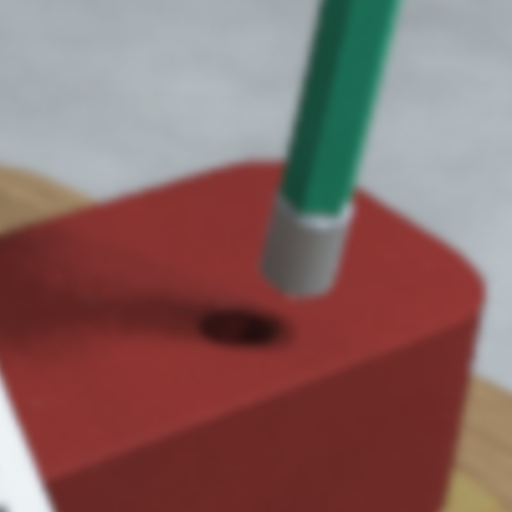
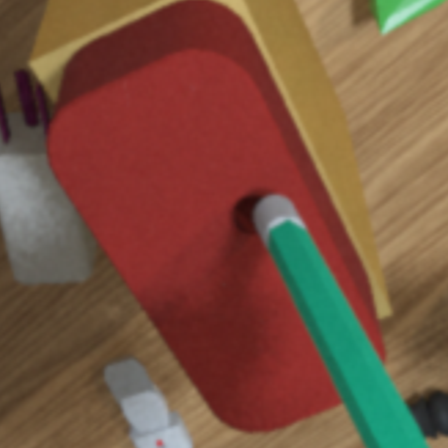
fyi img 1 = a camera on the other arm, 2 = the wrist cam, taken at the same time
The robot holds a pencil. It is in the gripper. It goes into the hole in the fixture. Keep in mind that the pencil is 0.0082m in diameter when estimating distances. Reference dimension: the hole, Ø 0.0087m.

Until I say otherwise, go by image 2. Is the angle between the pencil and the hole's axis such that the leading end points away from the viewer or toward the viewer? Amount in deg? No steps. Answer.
away, 1.8°
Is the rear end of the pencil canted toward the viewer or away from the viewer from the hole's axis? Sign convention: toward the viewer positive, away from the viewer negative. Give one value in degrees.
1.8
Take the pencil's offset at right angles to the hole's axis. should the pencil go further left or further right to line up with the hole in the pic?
further left
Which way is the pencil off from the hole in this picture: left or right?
right
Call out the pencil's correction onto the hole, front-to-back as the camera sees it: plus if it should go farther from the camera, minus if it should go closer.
+4.7 mm
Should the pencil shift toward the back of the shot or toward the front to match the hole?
Toward the back
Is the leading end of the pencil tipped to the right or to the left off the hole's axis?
left
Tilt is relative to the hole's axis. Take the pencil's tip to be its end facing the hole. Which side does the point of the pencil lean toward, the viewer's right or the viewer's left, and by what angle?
The viewer's left, 10.2°
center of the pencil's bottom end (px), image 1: [294, 278]
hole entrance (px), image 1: [236, 323]
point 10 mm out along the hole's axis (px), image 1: [244, 246]
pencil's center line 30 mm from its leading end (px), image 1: [348, 53]
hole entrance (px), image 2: [253, 217]
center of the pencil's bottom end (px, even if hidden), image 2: [273, 213]
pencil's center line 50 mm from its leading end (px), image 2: [340, 340]
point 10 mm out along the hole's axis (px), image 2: [255, 241]
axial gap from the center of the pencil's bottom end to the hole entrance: 8.0 mm
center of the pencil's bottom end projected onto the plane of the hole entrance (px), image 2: [271, 195]
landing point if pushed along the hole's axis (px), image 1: [287, 339]
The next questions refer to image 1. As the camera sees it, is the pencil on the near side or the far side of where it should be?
the near side
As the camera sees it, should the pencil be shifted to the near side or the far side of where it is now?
the far side
